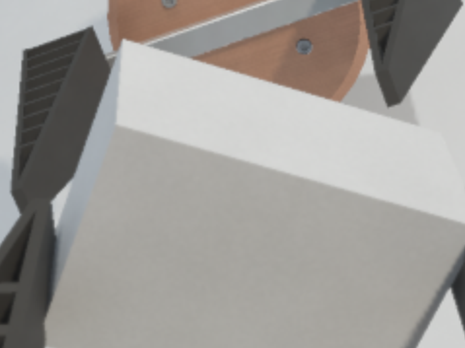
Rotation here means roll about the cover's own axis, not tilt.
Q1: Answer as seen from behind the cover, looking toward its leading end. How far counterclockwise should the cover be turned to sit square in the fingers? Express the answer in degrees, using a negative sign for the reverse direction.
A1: 22

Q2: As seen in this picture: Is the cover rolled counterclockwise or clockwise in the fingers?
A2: Clockwise

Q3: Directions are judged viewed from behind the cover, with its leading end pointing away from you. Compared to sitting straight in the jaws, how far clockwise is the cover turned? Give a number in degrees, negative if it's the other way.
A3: 22
